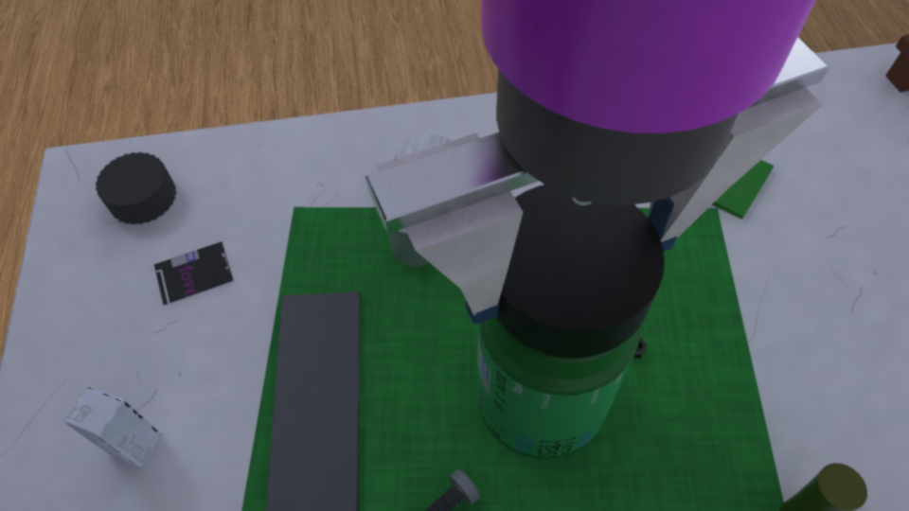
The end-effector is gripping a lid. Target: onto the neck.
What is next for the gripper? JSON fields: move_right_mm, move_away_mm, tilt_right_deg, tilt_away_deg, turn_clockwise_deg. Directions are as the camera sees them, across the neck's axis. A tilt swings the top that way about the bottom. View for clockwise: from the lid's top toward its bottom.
{"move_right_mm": 0.0, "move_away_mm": 0.1, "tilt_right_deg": 0, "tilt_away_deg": 0, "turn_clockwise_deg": 0}
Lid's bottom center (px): [567, 282]
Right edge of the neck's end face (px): [638, 308]
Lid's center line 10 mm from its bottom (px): [570, 267]
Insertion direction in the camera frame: [0.02, 0.54, 0.84]
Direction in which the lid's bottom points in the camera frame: [0.02, 0.54, 0.84]
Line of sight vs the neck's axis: 31°
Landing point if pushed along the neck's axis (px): [565, 292]
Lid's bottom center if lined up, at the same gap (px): [567, 282]
